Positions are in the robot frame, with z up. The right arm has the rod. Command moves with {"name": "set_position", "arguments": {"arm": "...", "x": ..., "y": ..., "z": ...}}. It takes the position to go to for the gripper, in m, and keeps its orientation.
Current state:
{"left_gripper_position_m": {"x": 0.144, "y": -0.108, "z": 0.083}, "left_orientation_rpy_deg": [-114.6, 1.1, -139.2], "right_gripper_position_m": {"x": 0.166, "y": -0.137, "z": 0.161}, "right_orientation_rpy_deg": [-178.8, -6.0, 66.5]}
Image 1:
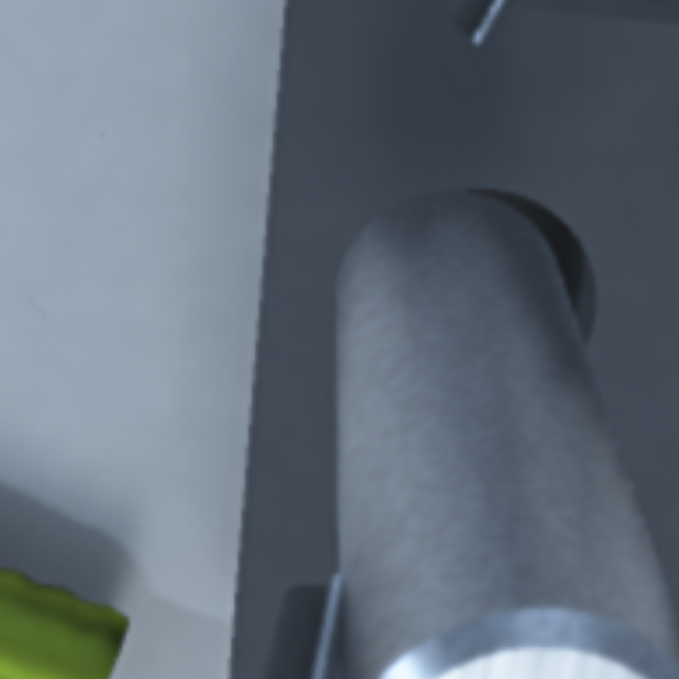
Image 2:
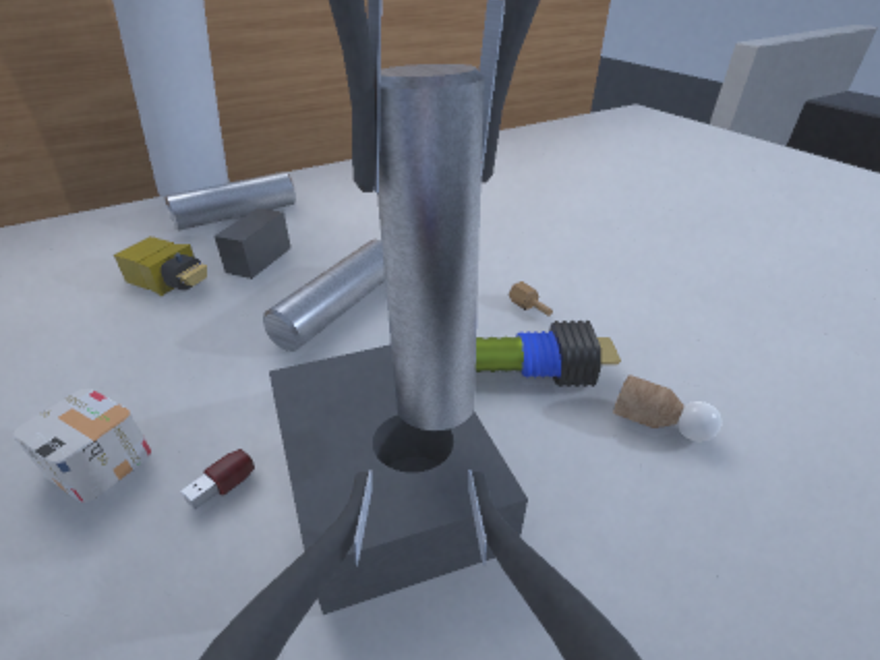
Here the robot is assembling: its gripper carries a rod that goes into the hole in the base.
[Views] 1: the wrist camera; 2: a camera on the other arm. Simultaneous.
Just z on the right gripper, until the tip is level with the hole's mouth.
{"name": "set_position", "arguments": {"arm": "right", "x": 0.166, "y": -0.137, "z": 0.139}}
